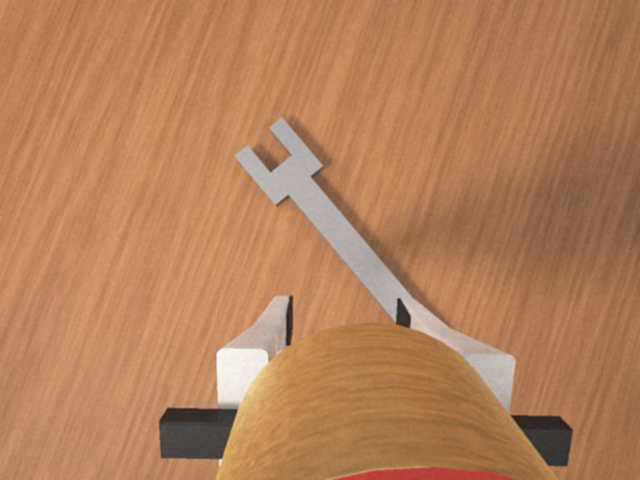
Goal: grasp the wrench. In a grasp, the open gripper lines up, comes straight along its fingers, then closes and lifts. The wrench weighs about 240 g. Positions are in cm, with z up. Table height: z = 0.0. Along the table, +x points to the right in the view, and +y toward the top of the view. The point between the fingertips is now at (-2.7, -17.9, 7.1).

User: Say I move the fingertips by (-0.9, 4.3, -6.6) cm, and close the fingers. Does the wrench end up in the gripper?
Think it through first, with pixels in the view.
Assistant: Open fingertips: (283, 224) and (356, 226)
Their height above the table: 0.5 cm
Way in: a finger hits the wrench at (357, 241).
Answer: No.

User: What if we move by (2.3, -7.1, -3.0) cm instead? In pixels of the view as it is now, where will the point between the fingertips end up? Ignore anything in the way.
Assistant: (391, 465)

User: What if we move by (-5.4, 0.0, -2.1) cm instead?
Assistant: (220, 310)

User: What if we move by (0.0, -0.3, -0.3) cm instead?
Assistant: (344, 321)

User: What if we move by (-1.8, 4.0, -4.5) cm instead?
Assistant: (303, 227)
